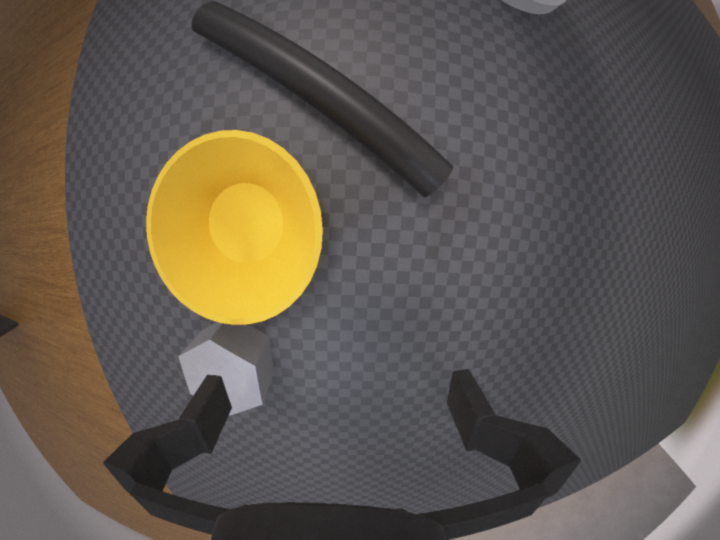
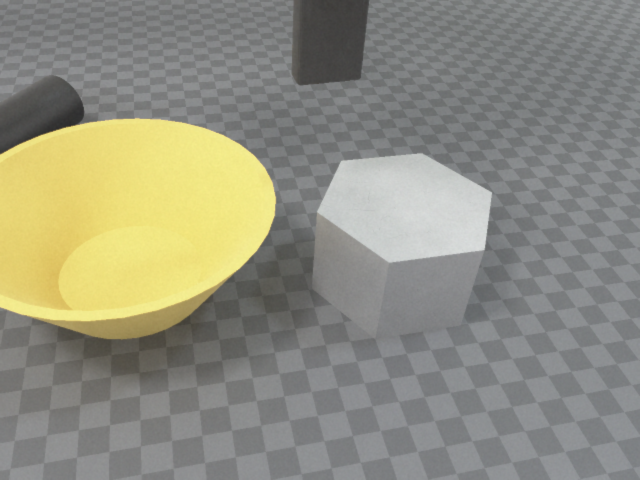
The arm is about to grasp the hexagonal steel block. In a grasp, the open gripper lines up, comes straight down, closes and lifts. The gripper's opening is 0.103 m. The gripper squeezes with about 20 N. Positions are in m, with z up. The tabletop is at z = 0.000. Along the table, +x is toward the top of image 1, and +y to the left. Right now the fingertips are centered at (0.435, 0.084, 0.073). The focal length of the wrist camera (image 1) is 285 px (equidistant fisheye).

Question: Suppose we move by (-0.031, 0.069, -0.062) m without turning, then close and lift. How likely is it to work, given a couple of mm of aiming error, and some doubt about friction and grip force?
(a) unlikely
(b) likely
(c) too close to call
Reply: b
